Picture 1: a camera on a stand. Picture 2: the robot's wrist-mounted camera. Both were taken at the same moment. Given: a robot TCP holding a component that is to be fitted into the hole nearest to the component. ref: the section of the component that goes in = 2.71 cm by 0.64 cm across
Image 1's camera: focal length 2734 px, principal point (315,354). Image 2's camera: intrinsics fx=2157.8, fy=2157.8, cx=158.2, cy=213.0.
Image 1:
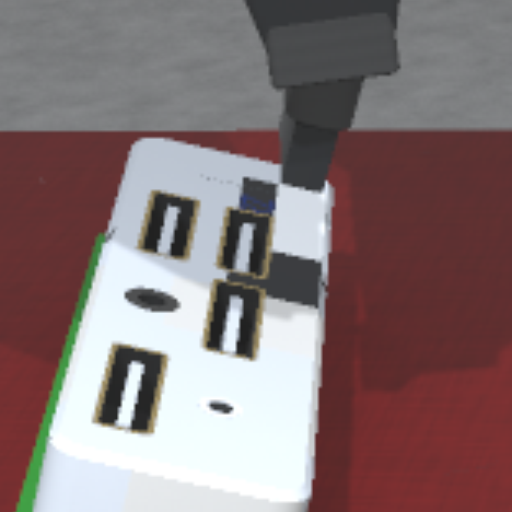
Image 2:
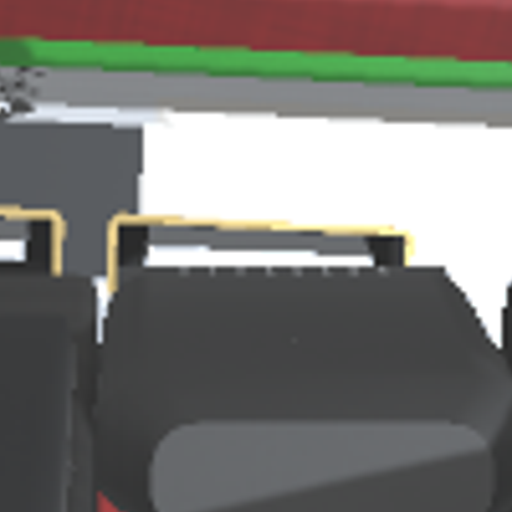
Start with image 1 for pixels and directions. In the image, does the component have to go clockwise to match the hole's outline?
Yes.
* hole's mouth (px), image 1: (234,318)
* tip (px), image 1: (300,158)
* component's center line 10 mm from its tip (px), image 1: (316,96)
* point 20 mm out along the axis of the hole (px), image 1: (262,199)
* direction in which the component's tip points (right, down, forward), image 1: [-0.24, 0.89, 0.38]
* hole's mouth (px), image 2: (259,263)
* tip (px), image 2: (281,302)
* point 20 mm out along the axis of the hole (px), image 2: (270,322)
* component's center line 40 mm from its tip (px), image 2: (317,458)
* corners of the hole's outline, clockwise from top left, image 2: (117,221), (406,235), (400,305), (114,292)
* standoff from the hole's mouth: 28 mm
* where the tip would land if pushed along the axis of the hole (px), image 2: (264,222)
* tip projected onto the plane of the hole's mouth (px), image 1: (260,324)
